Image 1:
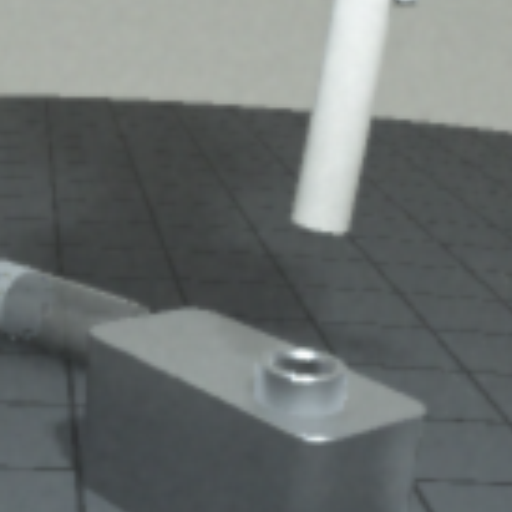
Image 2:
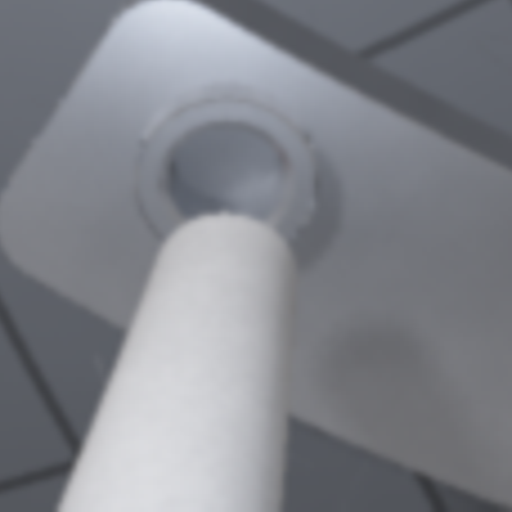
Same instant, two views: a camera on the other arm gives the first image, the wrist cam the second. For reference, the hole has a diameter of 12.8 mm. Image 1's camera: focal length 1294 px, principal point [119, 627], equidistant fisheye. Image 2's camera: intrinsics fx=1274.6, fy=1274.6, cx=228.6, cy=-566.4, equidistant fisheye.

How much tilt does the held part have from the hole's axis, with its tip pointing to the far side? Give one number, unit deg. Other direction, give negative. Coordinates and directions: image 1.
-1
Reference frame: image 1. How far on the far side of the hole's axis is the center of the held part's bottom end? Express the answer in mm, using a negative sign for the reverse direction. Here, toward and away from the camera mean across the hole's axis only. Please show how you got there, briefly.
Image 1: tip at [319, 224], hole at [303, 362]
Image 2: tip at [226, 276], hole at [226, 183]
Let g be the gap along the axis, d the offset away from image 1's camera, and s the offset to the right in image 1
s ≈ 0.1 mm
In image 1 it looks 29.2 mm out along the axis: 0.94 g + 0.33 d = 29.2
In image 2 it looks 8.5 mm out along the axis: 0.27 g + 0.95 d + 0.18 s = 8.5
Solving: g = 31.0 mm, d = 0.1 mm
So: 0.1
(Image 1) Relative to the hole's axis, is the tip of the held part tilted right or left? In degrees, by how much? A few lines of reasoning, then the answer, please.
Tip at [319, 224]
30 mm back along its center line: [347, 85]
If it were straight, that would be at [334, 83]
The difference has a component of 12.5 px right
At about 4.98 px/mm, that's 12.5 / 4.98 = 2.5 mm
Its rear end leans asin(2.5 / 30) = 5° that way, so its tip points left
So: left, 5 degrees
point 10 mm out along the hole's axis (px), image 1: [308, 318]
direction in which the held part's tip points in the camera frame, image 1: [-0.14, 0.85, 0.51]
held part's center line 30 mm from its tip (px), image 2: [190, 438]
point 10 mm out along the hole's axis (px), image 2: [226, 208]
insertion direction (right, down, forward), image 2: [0.00, 0.31, 0.95]
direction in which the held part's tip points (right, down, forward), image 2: [0.07, 0.27, 0.96]
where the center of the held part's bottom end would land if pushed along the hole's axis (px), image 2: [225, 185]
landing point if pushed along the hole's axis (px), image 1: [303, 362]
